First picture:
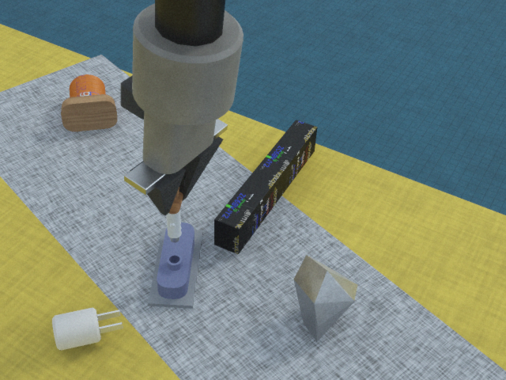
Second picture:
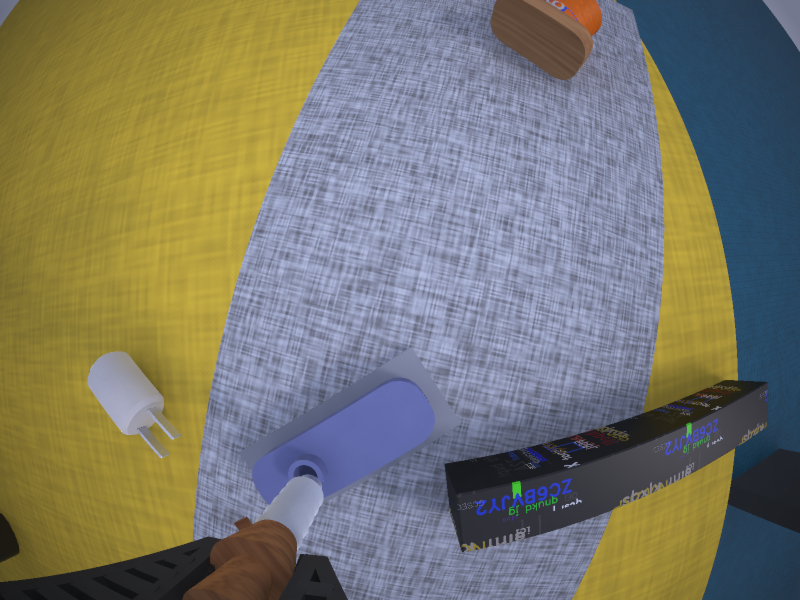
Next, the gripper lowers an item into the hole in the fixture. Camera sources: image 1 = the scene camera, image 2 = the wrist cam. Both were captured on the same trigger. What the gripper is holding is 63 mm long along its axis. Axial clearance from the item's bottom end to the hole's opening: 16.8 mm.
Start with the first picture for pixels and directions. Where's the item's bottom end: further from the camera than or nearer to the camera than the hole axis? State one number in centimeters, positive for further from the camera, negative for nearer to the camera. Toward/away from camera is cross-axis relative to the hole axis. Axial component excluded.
+0.70
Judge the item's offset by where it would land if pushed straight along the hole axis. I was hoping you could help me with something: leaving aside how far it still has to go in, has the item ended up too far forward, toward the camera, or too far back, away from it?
back
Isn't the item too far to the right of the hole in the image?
Yes
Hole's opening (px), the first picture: (174, 259)
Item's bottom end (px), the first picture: (174, 239)
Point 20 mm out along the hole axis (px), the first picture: (173, 243)
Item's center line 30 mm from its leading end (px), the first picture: (173, 213)
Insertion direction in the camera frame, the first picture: [-0.03, 0.74, 0.67]
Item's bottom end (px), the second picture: (309, 485)
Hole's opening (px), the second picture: (305, 476)
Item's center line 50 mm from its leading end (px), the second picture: (248, 577)
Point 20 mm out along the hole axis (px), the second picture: (289, 498)
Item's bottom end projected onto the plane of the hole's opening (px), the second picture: (321, 468)
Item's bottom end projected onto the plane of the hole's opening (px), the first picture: (175, 253)
